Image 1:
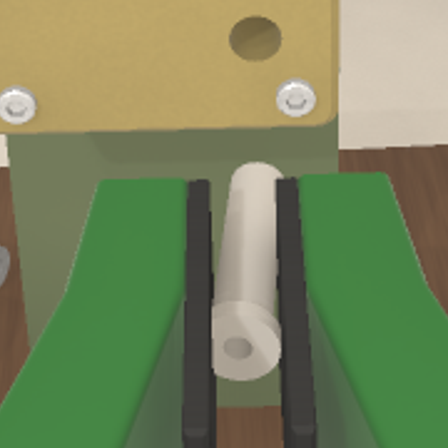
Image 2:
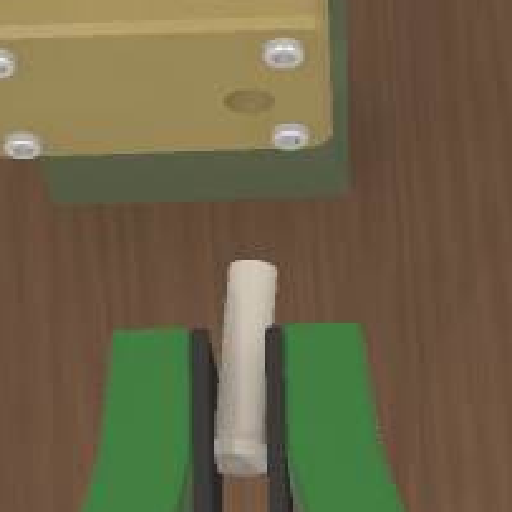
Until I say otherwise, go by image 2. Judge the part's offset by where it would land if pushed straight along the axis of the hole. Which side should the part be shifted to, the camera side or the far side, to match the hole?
The camera side, 7 mm.
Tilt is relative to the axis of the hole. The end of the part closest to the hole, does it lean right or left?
It leans right.
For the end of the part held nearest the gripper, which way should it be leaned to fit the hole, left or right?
right
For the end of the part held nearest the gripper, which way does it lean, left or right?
left
